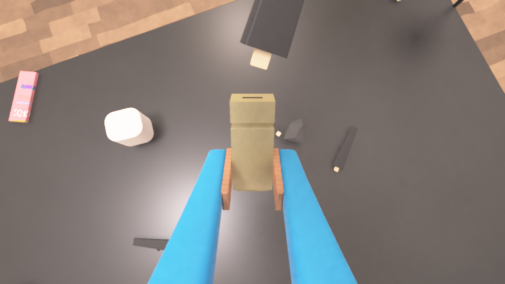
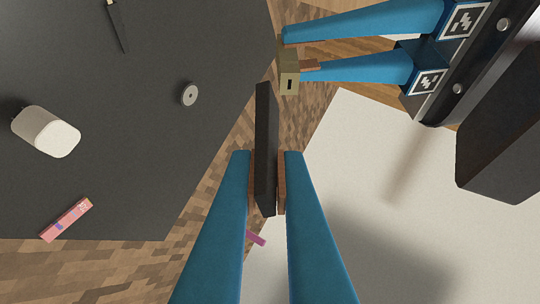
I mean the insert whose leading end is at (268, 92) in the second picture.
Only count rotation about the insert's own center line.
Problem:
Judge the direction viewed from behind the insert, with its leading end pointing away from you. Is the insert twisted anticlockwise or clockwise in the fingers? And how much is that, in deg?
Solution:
anticlockwise, 18.2 degrees
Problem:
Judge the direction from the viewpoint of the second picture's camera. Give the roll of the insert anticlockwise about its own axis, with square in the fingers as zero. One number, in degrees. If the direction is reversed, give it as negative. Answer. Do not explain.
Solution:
18.2
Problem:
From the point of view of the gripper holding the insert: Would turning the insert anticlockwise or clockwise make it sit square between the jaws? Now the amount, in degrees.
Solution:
clockwise, 18.2 degrees
